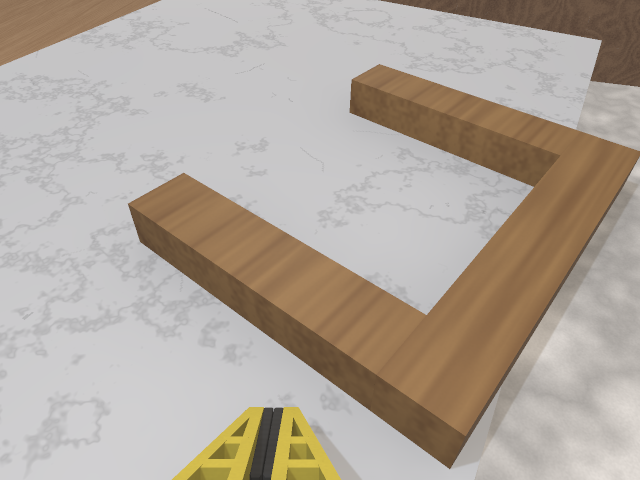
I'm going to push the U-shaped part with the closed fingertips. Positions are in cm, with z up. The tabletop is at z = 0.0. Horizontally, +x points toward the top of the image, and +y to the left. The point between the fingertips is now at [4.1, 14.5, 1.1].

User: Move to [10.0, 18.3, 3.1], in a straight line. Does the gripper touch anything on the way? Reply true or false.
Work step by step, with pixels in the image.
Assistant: Path of the gripper's tip: [273, 418] to [165, 211]
Height above the table: 1.1 cm to 3.1 cm
Nothing is in the way.
Answer: false

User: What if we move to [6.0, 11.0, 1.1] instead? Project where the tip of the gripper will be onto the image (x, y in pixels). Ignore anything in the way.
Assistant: [399, 356]

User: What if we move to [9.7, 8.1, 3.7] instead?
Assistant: [488, 205]

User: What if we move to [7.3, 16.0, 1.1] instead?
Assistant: [234, 318]
